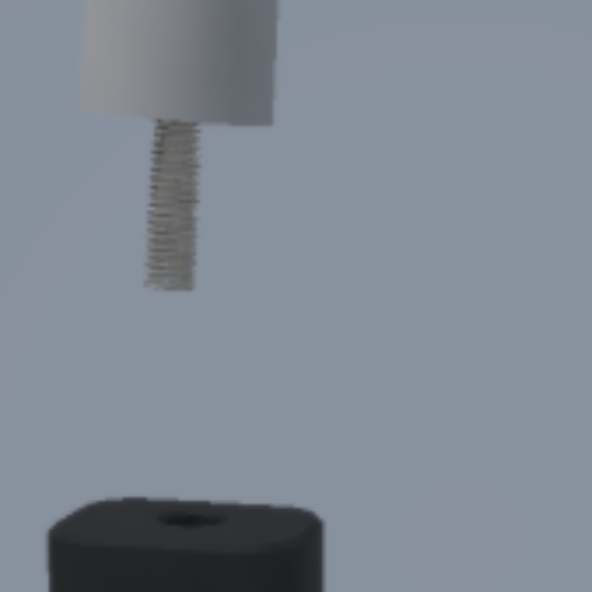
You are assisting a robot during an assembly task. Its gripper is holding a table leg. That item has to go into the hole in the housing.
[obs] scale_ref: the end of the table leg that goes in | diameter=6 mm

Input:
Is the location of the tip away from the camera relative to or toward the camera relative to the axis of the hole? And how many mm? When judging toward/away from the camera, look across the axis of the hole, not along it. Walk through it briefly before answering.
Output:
Tip at (169, 287), hole at (193, 518)
Gap along the axis ≈ 23.6 mm
Pushed straight in, it lands at (173, 491)
Its miss has a component of 26.4 px away from the camera
Scale that way ≈ 1.92 px/mm
Offset = 26.4 / 1.92 = 13.8 mm
Final answer: Away, 13.8 mm

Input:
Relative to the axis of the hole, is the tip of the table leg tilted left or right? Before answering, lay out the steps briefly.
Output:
Tip at (169, 287)
20 mm back along its center line: (177, 104)
If it were straight, that would be at (166, 104)
The difference has a component of 11.0 px right
At about 9.24 px/mm, that's 11.0 / 9.24 = 1.2 mm
Its back end leans asin(1.2 / 20) = 3° that way, so its tip points left
Final answer: Left

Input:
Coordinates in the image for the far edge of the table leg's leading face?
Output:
(169, 283)

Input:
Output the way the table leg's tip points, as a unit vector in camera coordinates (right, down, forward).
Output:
[-0.09, 0.96, 0.27]

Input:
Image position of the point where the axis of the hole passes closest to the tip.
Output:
(190, 299)
